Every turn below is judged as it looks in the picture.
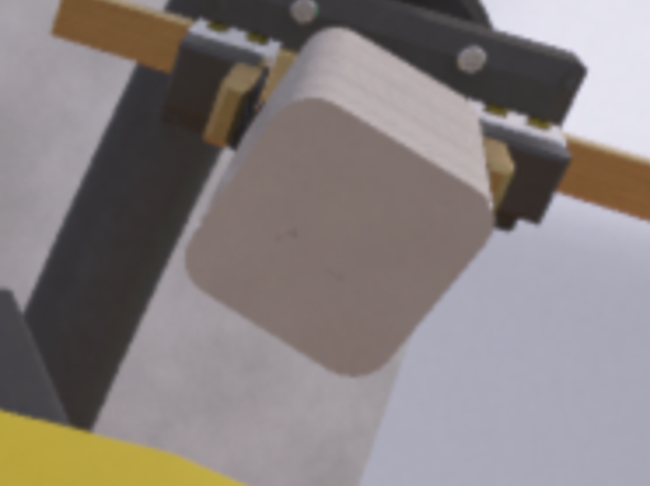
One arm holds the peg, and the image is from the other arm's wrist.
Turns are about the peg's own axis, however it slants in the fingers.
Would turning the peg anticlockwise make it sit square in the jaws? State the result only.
Yes

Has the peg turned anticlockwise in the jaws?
No
